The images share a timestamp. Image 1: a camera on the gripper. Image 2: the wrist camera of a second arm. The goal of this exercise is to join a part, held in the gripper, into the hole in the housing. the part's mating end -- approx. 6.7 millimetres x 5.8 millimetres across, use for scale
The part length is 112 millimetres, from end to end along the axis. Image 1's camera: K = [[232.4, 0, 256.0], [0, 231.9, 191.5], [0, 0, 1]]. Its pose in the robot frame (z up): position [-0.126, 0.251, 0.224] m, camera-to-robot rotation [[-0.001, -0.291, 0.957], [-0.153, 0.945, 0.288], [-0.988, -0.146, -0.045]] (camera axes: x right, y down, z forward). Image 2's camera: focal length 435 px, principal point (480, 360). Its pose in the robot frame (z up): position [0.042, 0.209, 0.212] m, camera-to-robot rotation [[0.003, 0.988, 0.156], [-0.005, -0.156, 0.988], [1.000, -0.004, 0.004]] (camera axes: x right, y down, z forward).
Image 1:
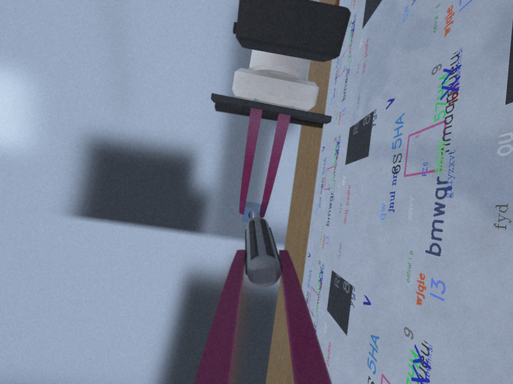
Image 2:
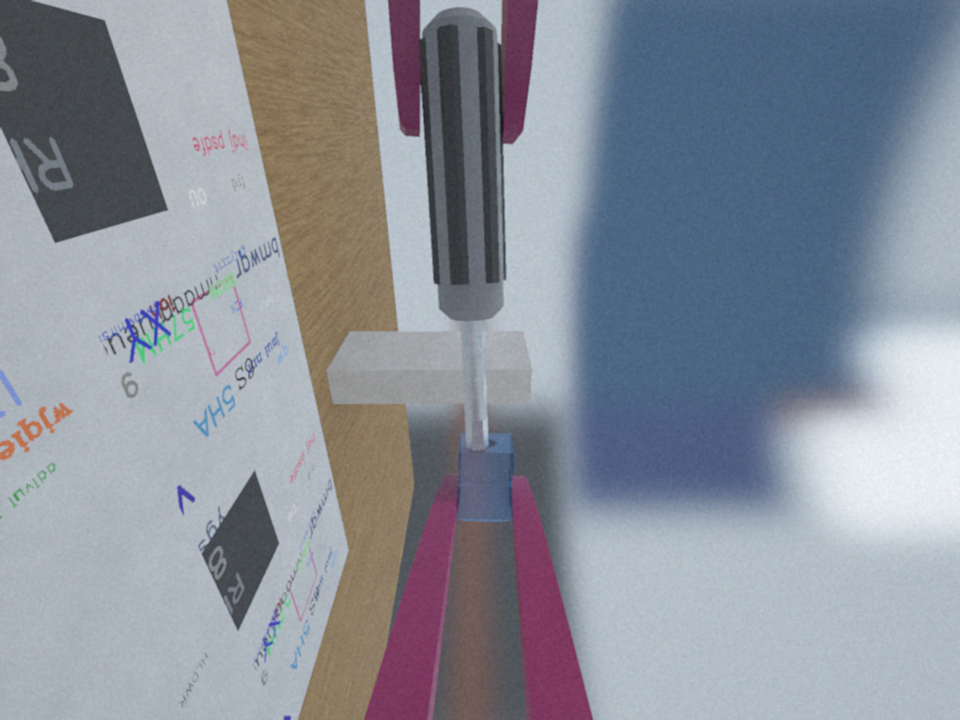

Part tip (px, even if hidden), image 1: (255, 212)
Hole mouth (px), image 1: (251, 215)
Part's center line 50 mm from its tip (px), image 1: (258, 230)
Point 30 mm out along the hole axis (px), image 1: (250, 227)
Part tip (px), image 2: (477, 447)
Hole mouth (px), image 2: (486, 442)
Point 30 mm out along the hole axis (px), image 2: (488, 349)
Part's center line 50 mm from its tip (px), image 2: (470, 281)
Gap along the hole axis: 0 mm
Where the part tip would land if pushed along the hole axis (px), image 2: (477, 448)
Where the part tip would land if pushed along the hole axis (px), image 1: (255, 212)

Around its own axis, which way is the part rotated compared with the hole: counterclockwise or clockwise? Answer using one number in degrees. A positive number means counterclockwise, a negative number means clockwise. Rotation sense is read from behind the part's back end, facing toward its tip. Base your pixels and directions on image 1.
6

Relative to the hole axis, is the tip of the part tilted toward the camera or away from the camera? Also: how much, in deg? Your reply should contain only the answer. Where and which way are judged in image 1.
Away, 2°

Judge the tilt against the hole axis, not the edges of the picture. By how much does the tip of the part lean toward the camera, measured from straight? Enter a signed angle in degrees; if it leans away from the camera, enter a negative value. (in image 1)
-2°

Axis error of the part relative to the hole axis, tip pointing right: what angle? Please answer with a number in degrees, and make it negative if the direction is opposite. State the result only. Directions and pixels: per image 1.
-3

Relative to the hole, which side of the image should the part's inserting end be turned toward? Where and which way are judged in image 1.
Right

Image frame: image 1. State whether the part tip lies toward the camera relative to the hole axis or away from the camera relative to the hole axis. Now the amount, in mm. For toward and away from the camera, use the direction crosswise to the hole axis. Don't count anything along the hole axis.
Toward, 4 mm
